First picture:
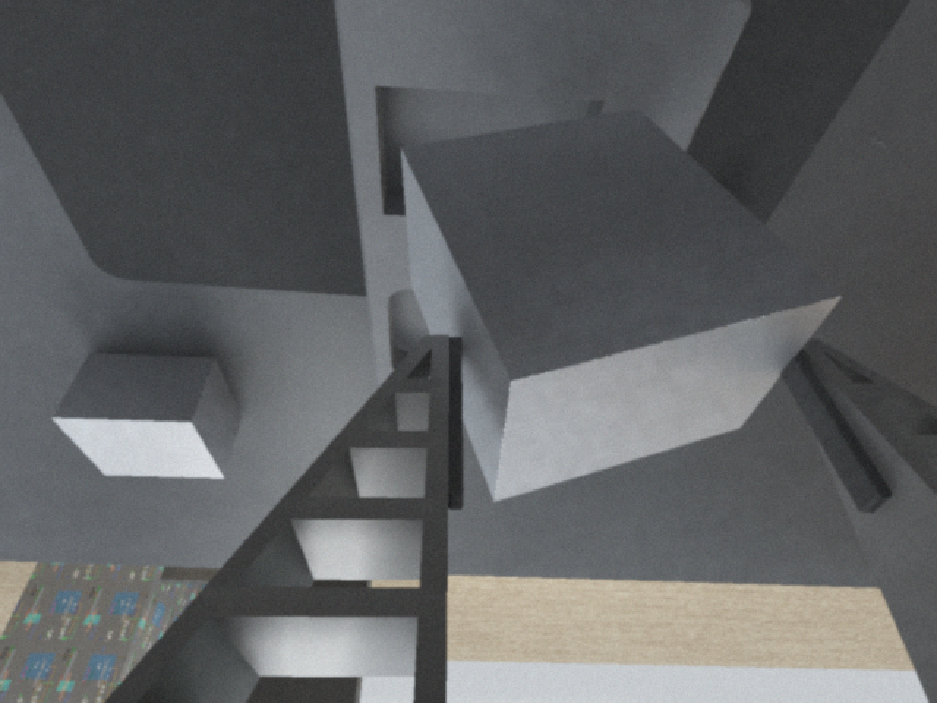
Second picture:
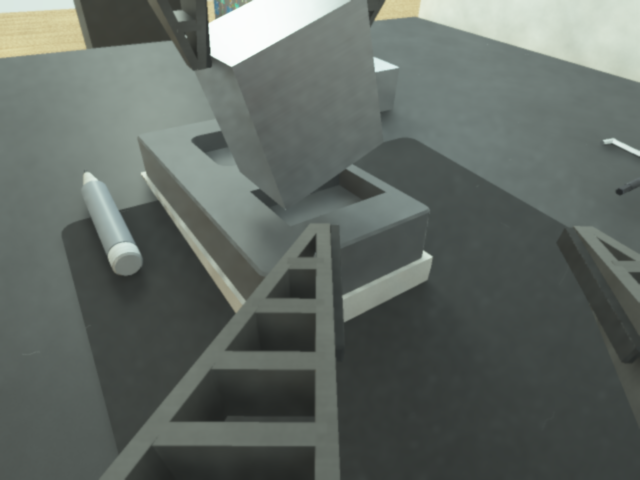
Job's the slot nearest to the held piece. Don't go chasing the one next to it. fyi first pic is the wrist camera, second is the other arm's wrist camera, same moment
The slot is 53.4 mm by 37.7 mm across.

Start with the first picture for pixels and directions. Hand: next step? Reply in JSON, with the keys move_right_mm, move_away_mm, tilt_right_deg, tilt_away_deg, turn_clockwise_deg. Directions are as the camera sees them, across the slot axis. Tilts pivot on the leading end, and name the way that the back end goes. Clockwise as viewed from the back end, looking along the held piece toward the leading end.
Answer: {"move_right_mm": -7.8, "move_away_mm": 3.5, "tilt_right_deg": -18, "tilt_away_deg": 2, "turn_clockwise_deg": 3}

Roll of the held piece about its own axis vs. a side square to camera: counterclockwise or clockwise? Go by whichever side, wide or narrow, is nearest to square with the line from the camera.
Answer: clockwise

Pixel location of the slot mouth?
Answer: (482, 163)

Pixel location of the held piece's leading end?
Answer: (516, 203)

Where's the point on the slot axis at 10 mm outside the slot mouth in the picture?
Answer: (483, 188)

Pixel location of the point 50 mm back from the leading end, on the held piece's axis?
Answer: (622, 365)

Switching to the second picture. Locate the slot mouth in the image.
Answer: (317, 191)

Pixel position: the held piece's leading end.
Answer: (310, 157)

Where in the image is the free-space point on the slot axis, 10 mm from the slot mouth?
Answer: (317, 172)

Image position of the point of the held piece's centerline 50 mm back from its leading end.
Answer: (278, 44)

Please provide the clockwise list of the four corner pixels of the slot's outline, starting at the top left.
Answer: (249, 191), (339, 164), (386, 192), (290, 226)

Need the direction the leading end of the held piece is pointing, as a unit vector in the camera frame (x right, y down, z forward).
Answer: [0.21, 0.64, 0.74]

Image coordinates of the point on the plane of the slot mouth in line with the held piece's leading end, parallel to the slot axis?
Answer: (311, 200)

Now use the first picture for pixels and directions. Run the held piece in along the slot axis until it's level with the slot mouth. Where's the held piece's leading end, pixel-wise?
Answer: (512, 148)

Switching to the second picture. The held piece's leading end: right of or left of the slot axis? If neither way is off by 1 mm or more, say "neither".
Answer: left

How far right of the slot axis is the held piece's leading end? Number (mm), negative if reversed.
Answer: -3.3
